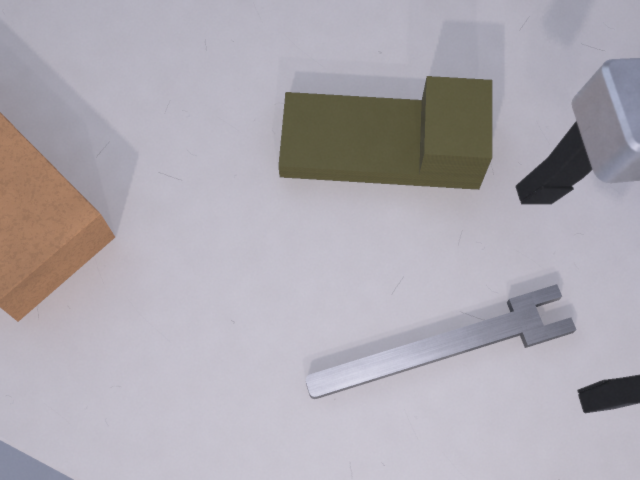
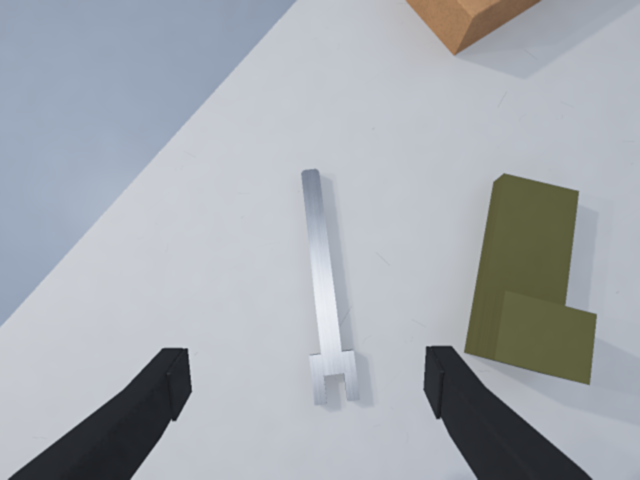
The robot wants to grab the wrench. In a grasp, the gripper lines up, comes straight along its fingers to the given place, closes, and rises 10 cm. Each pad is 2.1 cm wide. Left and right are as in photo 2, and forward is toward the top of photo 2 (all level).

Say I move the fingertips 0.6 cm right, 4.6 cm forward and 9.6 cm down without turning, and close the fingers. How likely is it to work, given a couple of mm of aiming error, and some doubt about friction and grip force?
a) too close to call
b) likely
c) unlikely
c

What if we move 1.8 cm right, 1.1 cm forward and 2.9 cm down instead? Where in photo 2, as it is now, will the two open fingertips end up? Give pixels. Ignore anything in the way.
(248, 340) and (443, 338)

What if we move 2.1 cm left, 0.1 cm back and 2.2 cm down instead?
(161, 365) and (367, 364)

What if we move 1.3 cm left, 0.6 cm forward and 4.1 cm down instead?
(194, 347) and (378, 346)

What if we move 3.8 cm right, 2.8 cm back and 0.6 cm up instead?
(277, 447) and (530, 445)
